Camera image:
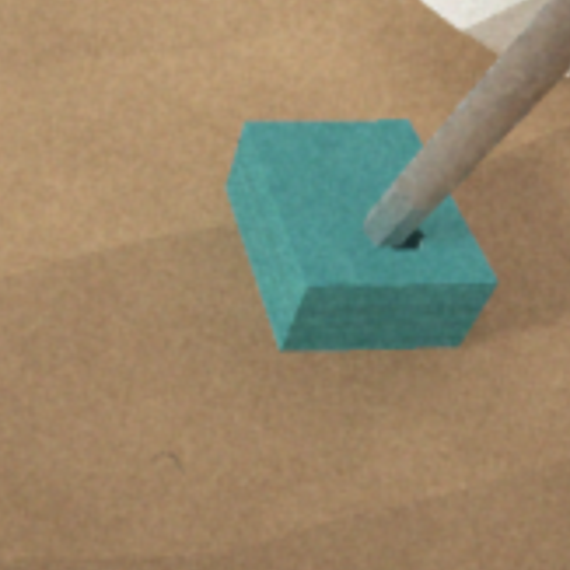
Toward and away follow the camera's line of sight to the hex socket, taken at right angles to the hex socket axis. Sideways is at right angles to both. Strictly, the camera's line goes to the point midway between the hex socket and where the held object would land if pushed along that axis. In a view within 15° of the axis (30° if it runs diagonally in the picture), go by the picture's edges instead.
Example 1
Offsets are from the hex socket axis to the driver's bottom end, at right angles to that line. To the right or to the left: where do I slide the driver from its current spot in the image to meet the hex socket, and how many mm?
To the right, 2.1 mm

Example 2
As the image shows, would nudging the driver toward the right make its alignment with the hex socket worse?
No

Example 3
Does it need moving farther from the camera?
Yes.

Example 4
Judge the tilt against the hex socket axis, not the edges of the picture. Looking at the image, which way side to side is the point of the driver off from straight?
Left

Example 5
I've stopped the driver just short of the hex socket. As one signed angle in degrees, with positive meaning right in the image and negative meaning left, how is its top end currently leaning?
10.4°

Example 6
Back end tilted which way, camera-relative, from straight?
Toward the camera.

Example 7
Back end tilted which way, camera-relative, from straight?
Toward the camera.
